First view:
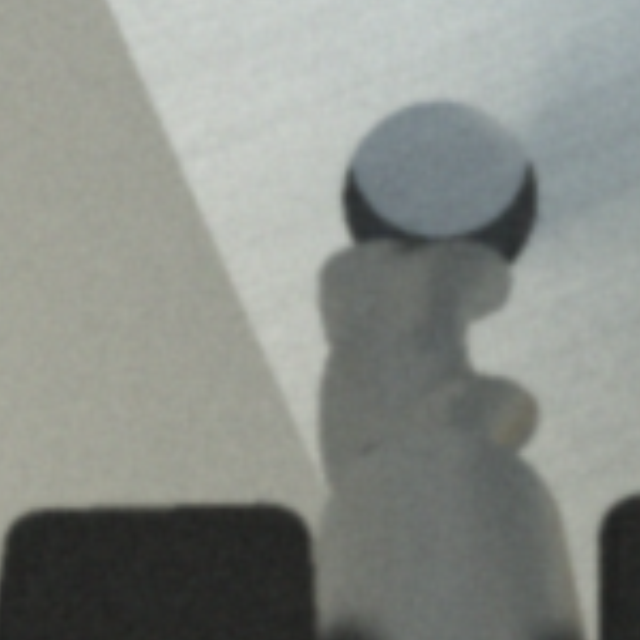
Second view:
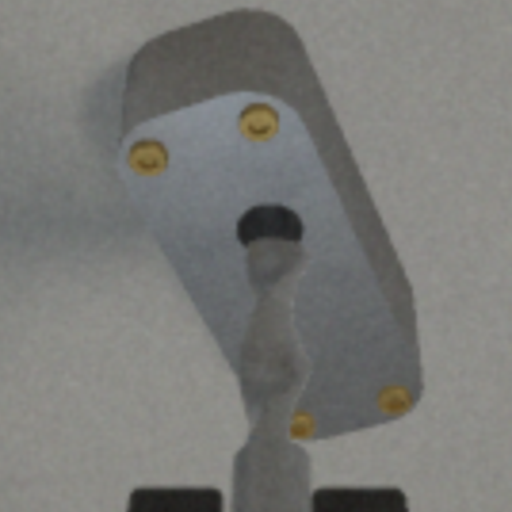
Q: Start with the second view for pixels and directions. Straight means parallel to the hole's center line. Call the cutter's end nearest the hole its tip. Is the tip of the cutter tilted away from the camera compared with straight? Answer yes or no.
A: yes

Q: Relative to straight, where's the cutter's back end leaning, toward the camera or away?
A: It's leaning toward the camera.

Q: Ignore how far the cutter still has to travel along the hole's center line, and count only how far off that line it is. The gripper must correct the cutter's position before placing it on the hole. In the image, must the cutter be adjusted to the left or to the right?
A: To the left

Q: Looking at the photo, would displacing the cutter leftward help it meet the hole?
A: Yes

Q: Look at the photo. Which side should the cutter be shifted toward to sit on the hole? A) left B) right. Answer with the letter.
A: A

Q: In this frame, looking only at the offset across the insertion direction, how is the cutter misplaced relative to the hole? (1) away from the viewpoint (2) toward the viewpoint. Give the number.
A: 2

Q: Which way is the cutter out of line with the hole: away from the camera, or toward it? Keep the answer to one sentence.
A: It is out of line toward the camera.

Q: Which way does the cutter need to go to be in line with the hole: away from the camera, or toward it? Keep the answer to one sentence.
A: It needs to go away from the camera.
